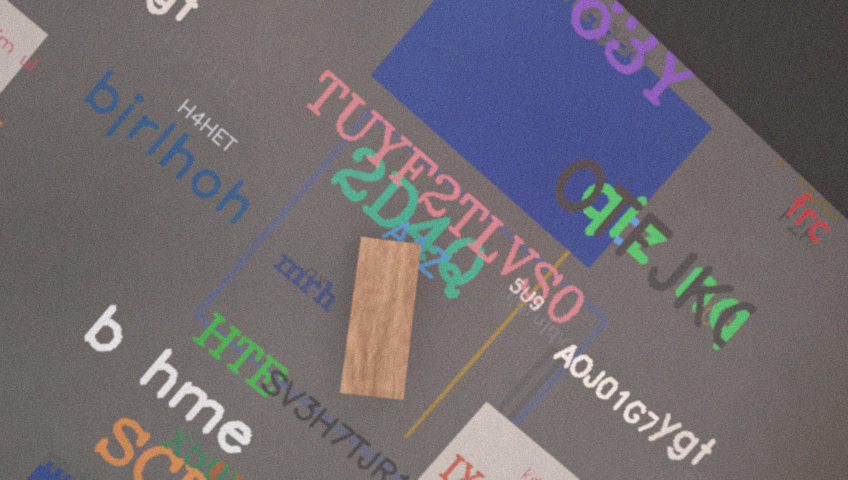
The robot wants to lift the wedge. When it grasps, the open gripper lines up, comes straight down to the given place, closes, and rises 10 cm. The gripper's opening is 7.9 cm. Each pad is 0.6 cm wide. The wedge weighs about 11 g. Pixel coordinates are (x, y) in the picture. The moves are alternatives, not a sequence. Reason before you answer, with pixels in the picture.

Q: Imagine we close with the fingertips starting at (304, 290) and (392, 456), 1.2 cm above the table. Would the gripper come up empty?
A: Way in: clear.
The fingers overlap it by 0.9 cm from their tips.
They meet a corner or a slope.
That's too steep for friction to hold.
Answer: Yes

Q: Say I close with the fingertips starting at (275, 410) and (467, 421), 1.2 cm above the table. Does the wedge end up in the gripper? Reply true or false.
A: Way in: clear.
Between the pads: nothing. They close 0.8 cm to the side of it.
Answer: false

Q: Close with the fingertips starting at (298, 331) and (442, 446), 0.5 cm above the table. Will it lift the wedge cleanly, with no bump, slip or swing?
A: Way in: clear.
The fingers overlap it by 1.5 cm from their tips.
They meet a corner or a slope.
That's too steep for friction to hold.
Answer: No.
